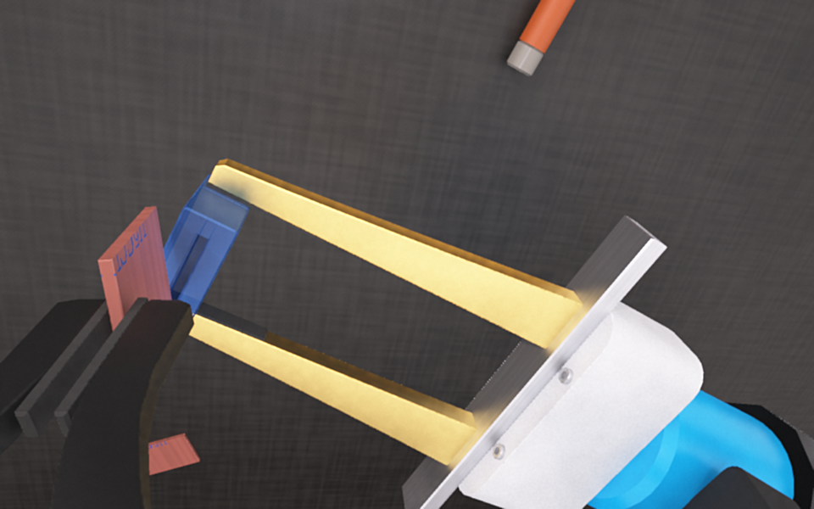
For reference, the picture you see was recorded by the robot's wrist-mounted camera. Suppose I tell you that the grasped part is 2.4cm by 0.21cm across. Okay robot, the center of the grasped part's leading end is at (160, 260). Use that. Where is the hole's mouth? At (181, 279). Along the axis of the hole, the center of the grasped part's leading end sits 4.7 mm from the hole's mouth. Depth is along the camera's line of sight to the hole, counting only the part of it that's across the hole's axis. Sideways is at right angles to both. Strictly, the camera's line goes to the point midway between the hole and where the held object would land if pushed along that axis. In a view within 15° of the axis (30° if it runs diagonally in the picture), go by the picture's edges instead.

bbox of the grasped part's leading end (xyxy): [145, 206, 173, 310]
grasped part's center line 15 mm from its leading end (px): (143, 287)
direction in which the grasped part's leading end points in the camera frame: [-0.21, -0.34, 0.92]
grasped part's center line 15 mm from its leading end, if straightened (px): (135, 295)
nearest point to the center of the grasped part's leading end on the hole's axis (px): (175, 290)
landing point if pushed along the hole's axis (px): (166, 250)
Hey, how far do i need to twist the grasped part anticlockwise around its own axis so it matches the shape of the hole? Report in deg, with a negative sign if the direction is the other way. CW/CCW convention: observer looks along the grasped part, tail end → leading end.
-30.9
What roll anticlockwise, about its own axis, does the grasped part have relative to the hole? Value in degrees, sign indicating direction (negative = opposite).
30.9
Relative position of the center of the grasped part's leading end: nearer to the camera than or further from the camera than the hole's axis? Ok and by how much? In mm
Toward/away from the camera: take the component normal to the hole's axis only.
nearer, 5.0 mm
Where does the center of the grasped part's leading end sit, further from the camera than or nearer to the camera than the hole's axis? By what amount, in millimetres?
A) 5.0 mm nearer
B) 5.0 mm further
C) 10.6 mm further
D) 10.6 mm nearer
A
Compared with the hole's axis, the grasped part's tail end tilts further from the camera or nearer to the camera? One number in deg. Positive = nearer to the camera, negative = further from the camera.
8.8
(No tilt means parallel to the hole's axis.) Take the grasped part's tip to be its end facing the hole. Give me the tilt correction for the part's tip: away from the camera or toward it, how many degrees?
Toward the camera, 8.8°
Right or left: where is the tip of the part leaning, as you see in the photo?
left
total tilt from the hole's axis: 9.1°
